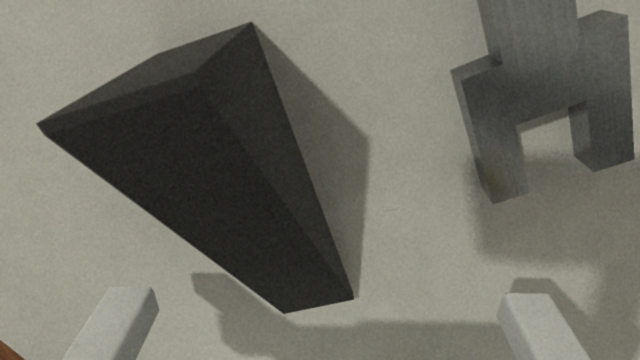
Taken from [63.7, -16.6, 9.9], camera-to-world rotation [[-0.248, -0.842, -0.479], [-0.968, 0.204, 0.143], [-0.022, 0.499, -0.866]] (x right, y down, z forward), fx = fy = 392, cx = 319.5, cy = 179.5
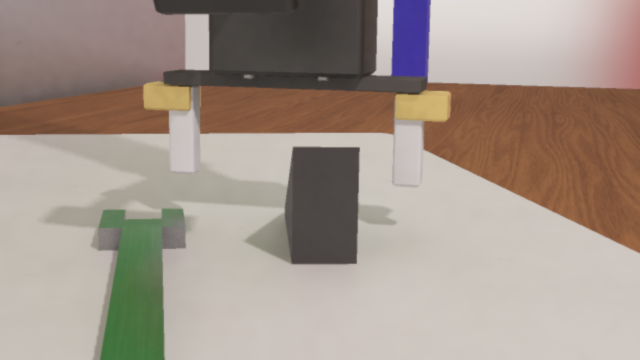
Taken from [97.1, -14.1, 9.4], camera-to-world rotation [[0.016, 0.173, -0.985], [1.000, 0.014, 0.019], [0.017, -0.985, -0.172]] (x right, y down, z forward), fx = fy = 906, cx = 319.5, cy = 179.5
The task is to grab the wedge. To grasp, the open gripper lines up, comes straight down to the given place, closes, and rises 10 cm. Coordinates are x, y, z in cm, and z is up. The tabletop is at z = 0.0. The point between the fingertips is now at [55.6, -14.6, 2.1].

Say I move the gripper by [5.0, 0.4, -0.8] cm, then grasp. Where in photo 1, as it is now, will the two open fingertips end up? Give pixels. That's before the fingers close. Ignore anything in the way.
[60, 126] and [459, 129]

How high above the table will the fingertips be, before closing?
1.3 cm

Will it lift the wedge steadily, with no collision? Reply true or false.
true
